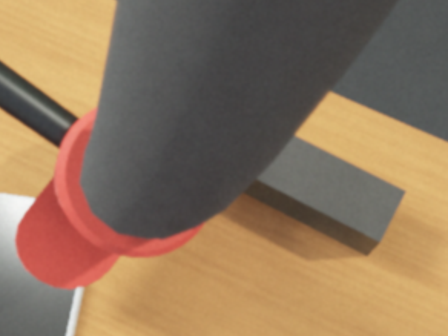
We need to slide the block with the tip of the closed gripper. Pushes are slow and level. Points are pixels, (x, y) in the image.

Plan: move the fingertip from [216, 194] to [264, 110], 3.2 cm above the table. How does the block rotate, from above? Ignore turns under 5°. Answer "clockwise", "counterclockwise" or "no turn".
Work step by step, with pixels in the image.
In the image, it goes mostly up.
The center of mass is at [312, 188].
The push's line passes left of the center of mass.
Pushing up, left of the center of mass, turns it clockwise.
Answer: clockwise
